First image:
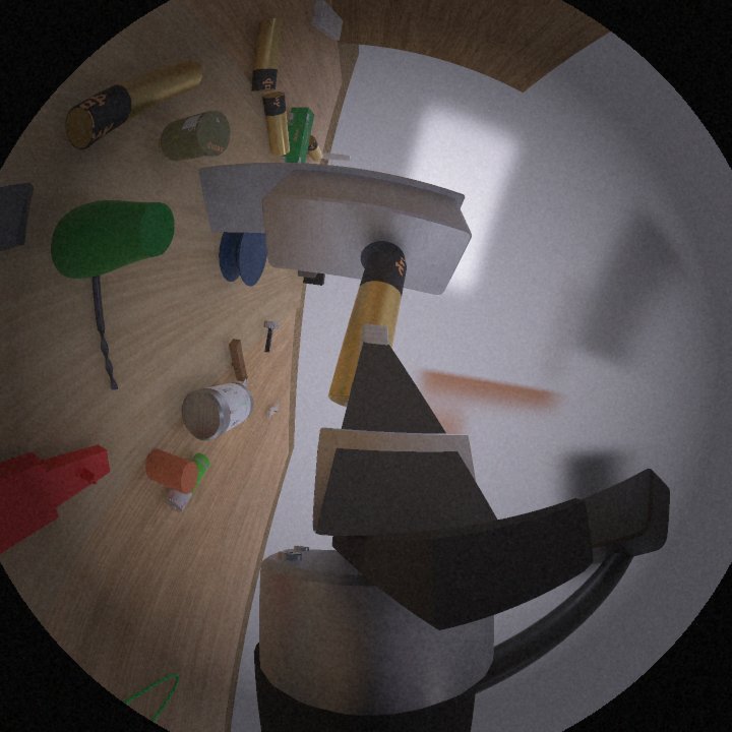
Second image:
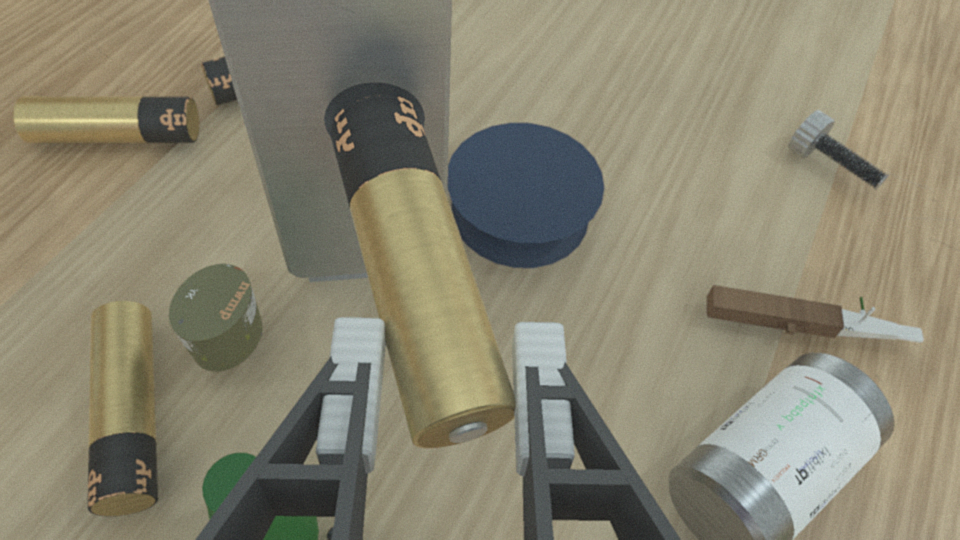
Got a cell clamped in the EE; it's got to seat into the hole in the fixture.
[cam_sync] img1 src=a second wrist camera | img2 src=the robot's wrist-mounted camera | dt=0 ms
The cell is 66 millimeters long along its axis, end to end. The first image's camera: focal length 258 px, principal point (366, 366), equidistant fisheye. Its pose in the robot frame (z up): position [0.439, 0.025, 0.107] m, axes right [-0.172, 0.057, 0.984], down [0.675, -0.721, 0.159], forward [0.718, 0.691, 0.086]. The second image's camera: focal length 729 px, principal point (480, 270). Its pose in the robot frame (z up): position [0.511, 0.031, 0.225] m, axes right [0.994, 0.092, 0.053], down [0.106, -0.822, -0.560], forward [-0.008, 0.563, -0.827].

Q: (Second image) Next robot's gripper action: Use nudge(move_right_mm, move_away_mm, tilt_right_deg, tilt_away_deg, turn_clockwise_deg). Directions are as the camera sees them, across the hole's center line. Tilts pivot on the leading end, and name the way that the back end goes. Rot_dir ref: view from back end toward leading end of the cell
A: nudge(0.1, 2.2, -10, -5, 0)

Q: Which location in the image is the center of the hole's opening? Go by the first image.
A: (382, 259)

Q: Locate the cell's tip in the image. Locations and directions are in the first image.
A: (386, 264)

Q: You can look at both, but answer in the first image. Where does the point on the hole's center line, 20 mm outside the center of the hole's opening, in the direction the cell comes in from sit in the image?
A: (380, 287)

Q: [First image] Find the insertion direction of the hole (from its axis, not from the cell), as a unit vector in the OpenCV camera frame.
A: [0.09, -0.85, 0.51]

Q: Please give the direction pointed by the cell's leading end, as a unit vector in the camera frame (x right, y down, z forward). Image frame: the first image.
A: [0.21, -0.91, 0.36]

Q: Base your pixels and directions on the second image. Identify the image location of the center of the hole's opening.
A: (375, 120)

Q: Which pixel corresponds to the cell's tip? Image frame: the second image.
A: (374, 125)

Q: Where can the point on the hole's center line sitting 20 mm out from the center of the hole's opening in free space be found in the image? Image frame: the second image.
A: (380, 194)

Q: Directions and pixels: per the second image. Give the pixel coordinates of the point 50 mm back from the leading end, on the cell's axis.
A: (442, 346)

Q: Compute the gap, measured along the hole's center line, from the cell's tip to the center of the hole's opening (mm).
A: 3.6 mm

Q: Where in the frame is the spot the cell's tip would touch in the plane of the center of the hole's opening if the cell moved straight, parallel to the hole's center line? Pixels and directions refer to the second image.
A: (373, 113)

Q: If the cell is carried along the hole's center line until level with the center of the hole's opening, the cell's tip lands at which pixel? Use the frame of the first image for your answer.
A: (387, 260)

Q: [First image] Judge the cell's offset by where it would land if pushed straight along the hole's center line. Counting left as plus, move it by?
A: 2.2 mm

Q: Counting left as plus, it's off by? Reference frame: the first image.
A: -2.2 mm
